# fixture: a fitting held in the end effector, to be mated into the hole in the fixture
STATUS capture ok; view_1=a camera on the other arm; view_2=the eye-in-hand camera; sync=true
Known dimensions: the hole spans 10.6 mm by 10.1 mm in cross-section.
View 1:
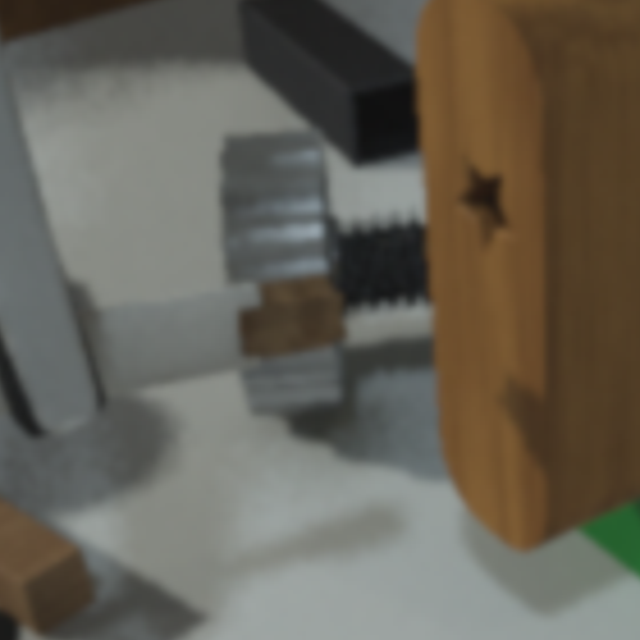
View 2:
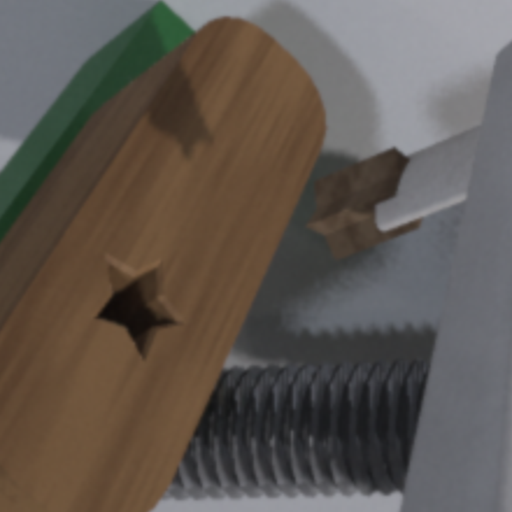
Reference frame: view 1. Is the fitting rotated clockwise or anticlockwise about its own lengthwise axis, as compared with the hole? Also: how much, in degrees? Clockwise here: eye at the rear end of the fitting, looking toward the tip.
0 degrees
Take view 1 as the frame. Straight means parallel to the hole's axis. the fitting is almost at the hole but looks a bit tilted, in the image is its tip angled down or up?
its tip is angled down.
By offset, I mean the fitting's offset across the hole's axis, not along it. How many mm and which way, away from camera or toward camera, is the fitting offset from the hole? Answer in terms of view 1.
15.6 mm away from the camera.
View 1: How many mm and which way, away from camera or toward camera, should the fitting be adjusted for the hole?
15.6 mm toward the camera.
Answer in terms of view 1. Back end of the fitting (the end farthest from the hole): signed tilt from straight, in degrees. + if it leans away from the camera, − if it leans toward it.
2°
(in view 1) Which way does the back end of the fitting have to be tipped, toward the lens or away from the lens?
Toward the lens
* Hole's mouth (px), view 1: [483, 205]
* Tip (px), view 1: [334, 311]
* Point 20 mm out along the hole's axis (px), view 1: [335, 258]
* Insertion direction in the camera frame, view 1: [0.83, -0.37, 0.41]
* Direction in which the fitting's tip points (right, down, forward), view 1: [0.89, -0.22, 0.40]
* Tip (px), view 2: [332, 218]
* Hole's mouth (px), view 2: [138, 302]
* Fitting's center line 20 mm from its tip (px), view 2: [460, 166]
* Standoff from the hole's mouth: 15.4 mm
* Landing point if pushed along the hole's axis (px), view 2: [246, 275]
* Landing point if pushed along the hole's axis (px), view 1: [438, 272]
